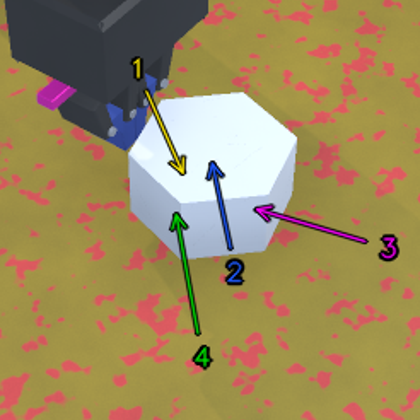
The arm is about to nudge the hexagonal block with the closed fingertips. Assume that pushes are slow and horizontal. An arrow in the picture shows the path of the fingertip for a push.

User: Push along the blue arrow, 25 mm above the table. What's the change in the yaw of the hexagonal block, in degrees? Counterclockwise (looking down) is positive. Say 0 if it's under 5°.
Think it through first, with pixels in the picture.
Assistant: The push goes from (230, 248) to (212, 163).
In the picture, it goes mostly up.
The center of mass is at (212, 174). Projected to the push's height, it's at (212, 165).
The push's line passes through the center of mass.
Pushing up, through the center of mass, slides it with almost no turn.
Answer: 0
